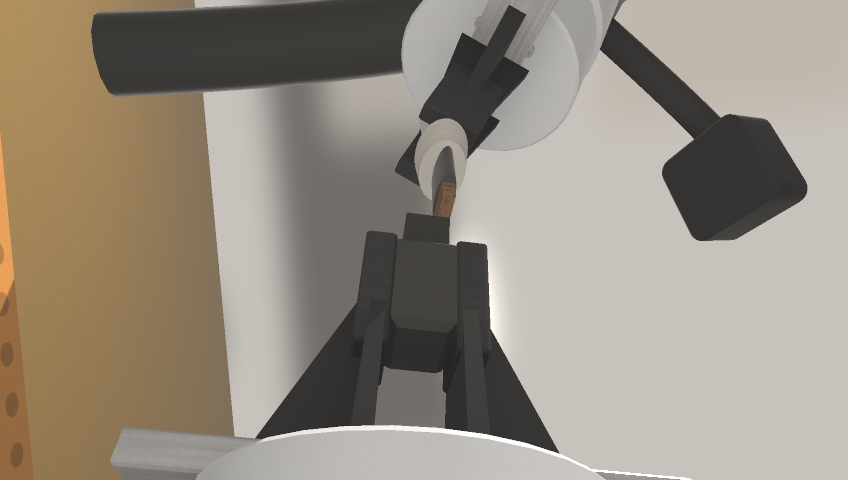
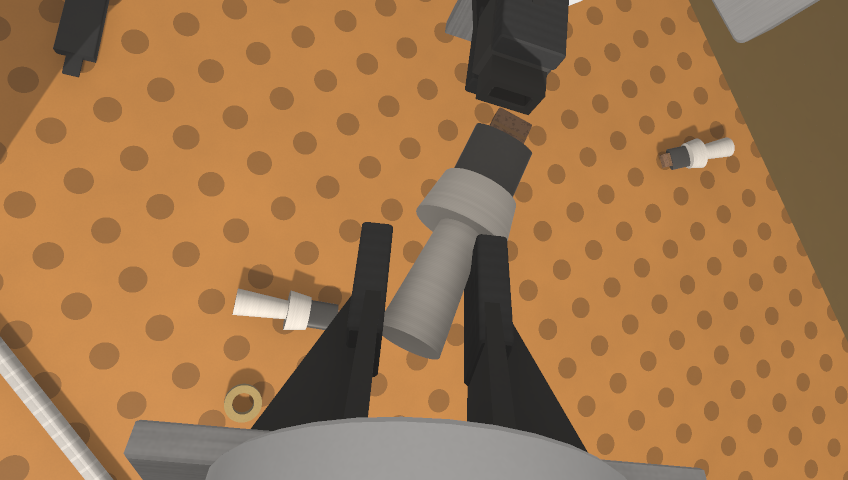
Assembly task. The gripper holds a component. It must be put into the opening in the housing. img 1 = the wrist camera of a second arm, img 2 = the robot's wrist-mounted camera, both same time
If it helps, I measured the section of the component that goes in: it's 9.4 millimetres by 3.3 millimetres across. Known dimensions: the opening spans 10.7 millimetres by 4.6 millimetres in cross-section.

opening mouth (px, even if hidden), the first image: (423, 238)
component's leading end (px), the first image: (445, 212)
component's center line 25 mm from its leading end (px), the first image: (442, 169)
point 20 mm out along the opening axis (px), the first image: (426, 179)
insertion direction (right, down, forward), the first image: [-0.04, 0.75, -0.66]
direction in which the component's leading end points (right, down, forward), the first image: [0.00, 0.52, -0.85]
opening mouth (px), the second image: (509, 97)
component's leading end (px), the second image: (513, 119)
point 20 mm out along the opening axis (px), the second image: (503, 163)
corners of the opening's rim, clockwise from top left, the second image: (494, 87), (532, 99), (524, 108), (487, 96)
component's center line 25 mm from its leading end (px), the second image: (477, 196)
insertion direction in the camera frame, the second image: [0.14, -0.92, 0.36]
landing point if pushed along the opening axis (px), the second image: (516, 87)
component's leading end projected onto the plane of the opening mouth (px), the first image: (444, 242)
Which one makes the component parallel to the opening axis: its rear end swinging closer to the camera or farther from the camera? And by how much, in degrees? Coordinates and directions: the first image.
17° closer
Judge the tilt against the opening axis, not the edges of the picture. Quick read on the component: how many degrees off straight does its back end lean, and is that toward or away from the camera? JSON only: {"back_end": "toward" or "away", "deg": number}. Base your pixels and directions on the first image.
{"back_end": "away", "deg": 17}
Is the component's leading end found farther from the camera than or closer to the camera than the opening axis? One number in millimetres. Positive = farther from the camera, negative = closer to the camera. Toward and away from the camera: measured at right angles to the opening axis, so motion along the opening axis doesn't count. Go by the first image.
1
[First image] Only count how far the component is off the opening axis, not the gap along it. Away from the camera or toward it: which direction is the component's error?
Away from the camera.
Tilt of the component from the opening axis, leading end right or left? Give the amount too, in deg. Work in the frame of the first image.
2° right
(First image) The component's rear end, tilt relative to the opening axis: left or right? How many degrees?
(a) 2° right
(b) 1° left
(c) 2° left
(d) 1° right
c
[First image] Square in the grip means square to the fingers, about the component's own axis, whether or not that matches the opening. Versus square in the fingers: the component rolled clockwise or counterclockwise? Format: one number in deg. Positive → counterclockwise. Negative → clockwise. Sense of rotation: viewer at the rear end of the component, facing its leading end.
-9
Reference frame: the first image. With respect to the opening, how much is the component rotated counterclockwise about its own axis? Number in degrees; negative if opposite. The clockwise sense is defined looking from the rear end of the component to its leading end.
4
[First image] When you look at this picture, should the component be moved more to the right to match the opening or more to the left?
left
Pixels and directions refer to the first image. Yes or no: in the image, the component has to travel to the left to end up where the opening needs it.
Yes
